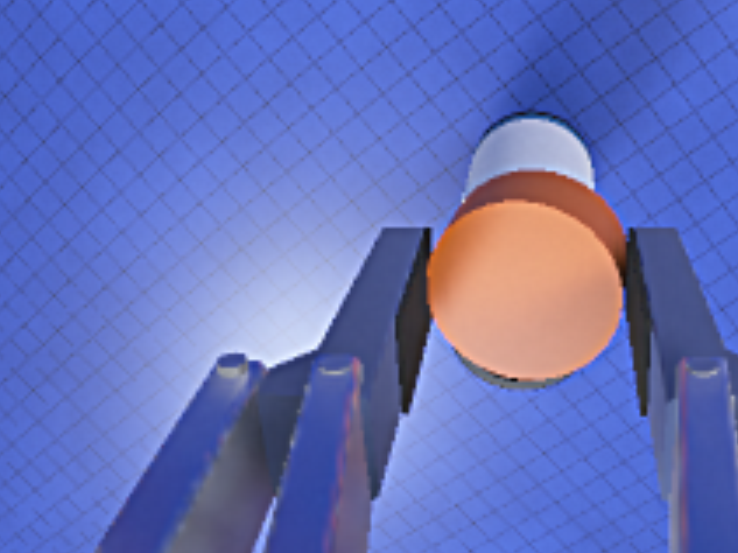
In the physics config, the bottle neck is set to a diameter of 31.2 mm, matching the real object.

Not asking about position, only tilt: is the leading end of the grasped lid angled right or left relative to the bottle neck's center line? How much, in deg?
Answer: Right, 8.0 degrees
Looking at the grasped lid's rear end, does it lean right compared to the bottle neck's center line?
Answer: No
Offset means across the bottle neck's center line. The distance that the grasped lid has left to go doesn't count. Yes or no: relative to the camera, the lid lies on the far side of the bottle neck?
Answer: No
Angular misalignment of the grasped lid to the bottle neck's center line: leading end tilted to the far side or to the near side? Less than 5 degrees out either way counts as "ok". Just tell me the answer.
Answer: ok
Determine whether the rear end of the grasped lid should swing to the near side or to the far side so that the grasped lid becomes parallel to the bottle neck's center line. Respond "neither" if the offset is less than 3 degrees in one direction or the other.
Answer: neither
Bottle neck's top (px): [521, 330]
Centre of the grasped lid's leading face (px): [537, 255]
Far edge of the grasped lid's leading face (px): [532, 335]
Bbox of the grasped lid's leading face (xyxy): [447, 169, 628, 335]
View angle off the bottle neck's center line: 29.1 degrees
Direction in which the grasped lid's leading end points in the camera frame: [0.14, -0.38, 0.92]
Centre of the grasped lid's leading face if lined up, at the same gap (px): [520, 341]
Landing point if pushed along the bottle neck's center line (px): [537, 246]
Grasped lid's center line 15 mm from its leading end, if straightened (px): [535, 289]
